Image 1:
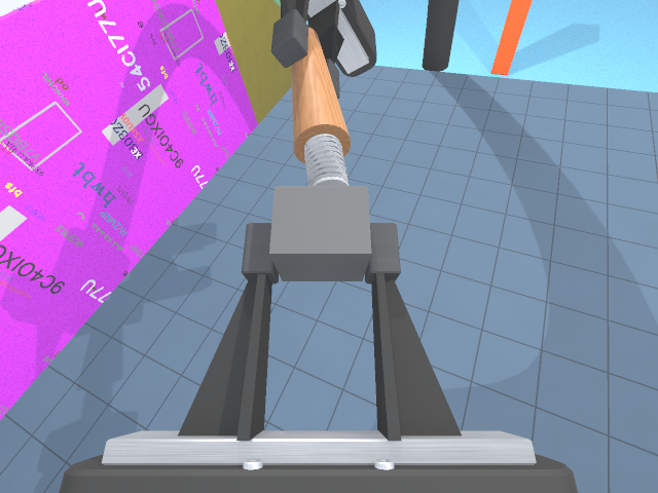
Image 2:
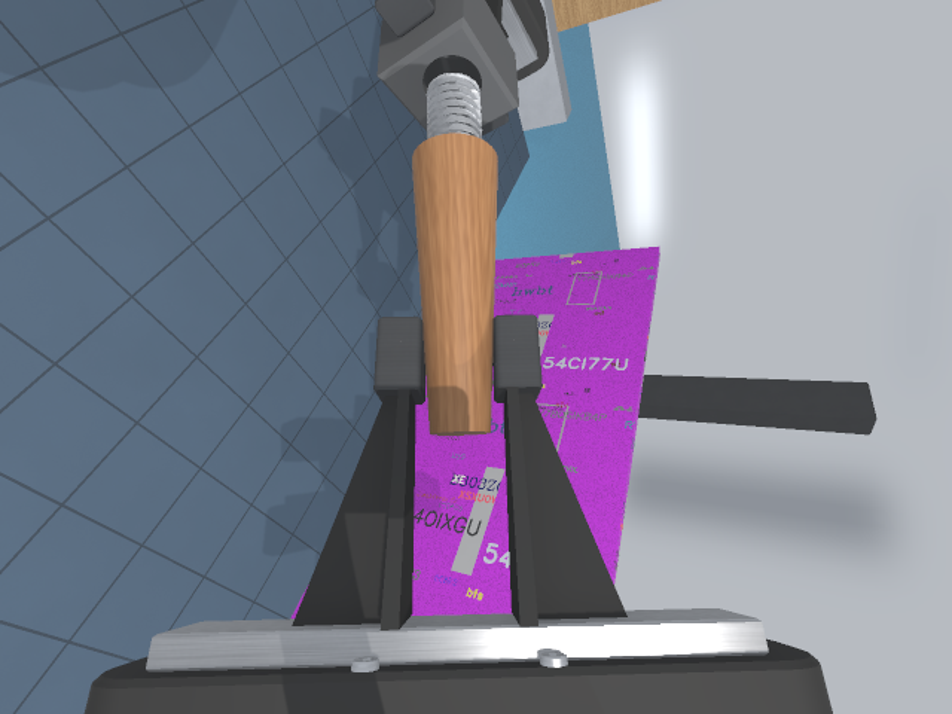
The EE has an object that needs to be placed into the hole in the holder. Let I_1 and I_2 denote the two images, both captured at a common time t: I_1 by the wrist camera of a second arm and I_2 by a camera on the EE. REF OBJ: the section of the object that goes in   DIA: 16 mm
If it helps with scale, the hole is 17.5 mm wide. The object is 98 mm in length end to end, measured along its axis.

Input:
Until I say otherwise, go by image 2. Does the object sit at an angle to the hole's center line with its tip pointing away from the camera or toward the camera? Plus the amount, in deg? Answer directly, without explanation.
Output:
Toward, 9°

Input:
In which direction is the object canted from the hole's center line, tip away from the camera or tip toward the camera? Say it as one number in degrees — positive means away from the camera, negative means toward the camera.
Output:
-9

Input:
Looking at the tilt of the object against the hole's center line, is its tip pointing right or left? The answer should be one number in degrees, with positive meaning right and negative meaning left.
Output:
-1

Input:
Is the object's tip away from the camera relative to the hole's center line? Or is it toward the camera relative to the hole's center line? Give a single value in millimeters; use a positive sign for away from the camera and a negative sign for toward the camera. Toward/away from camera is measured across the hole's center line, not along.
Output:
-0.6

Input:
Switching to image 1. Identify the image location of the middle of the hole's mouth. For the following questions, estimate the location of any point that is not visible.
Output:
(329, 202)

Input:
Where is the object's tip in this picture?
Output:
(329, 191)

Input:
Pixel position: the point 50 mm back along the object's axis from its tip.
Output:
(315, 103)

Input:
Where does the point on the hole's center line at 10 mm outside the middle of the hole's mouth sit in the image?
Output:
(329, 180)

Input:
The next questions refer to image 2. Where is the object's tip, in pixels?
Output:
(453, 93)

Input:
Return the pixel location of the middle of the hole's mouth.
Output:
(452, 83)

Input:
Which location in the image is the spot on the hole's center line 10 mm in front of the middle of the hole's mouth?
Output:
(452, 108)

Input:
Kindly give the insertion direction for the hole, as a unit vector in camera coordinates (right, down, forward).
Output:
[-0.02, -0.93, 0.37]

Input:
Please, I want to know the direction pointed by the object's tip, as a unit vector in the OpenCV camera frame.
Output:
[-0.03, -0.97, 0.23]

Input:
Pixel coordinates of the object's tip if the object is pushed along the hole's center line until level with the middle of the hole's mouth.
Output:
(453, 82)

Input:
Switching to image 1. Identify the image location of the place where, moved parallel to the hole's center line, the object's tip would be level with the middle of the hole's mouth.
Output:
(329, 201)
